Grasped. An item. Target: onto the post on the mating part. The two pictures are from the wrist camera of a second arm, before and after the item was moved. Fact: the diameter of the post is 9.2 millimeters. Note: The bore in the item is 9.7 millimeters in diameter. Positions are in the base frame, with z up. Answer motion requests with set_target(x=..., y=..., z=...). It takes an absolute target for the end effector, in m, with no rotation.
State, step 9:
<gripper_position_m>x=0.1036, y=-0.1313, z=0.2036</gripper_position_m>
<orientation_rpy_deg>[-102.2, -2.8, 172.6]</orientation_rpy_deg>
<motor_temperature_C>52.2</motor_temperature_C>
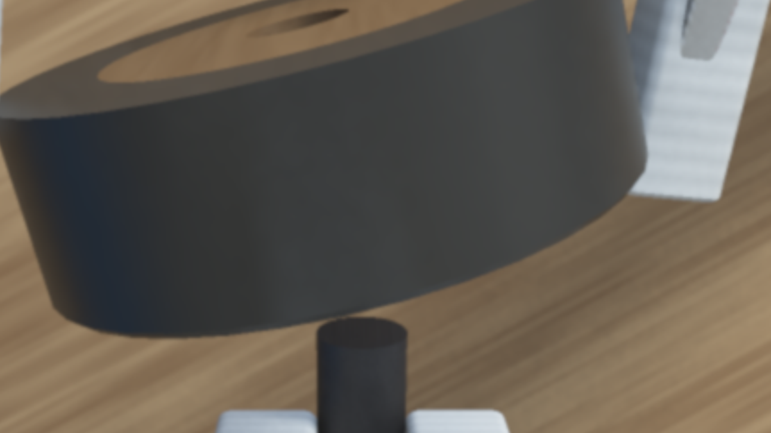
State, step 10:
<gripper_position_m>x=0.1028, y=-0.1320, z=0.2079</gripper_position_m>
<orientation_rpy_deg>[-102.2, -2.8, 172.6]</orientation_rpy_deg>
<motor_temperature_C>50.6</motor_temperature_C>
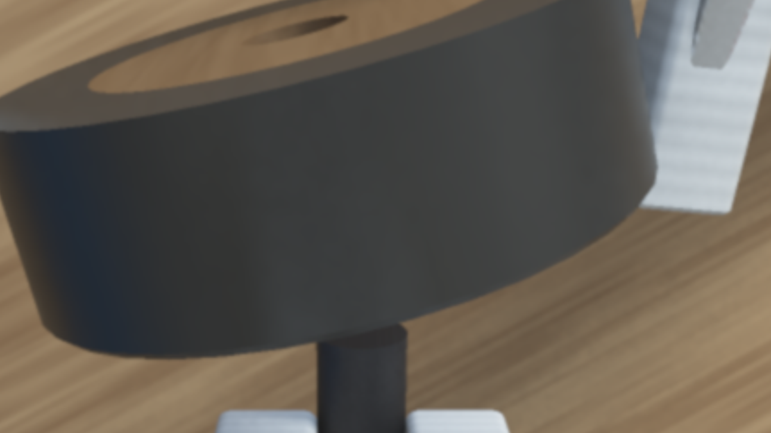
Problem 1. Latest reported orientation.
[-102.2, -2.8, 172.6]
